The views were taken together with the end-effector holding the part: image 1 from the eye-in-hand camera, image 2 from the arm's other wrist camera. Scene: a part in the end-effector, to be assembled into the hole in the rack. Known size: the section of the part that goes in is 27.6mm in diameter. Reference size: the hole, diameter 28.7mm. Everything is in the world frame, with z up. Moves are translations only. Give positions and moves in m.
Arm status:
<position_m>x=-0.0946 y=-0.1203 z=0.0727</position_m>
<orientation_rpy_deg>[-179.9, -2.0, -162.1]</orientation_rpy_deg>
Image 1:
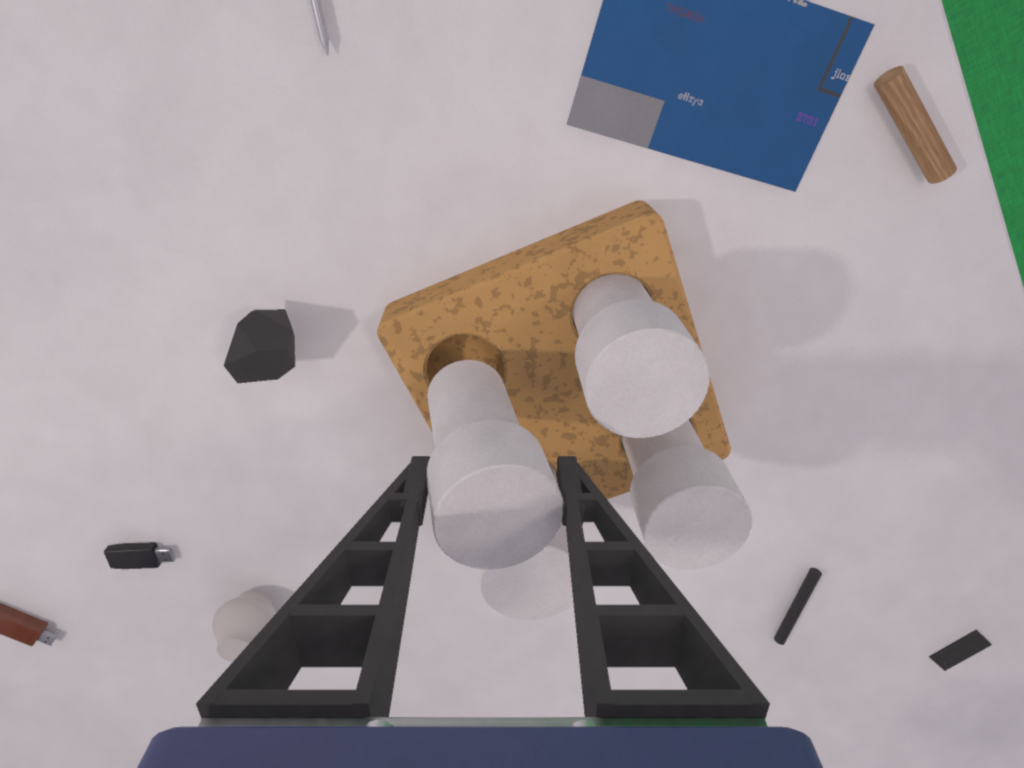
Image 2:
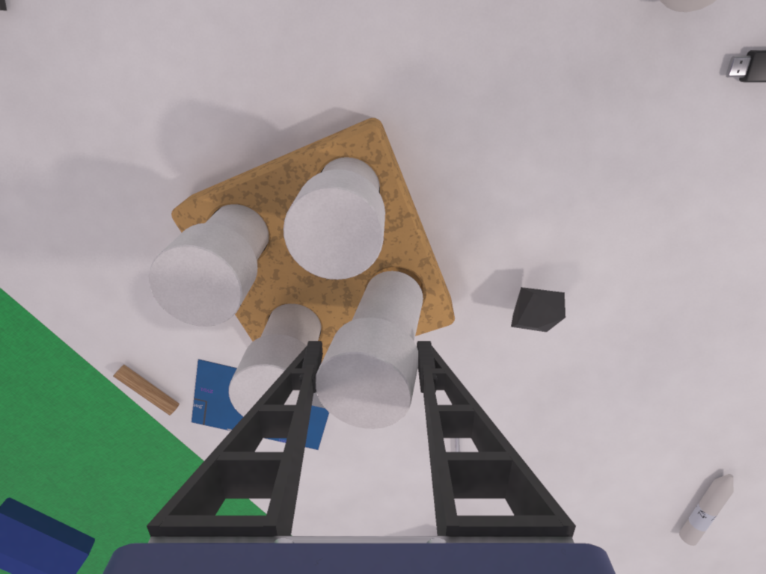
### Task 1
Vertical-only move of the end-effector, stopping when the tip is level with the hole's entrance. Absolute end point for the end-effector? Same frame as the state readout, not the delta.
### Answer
x=-0.0946 y=-0.1203 z=0.0645
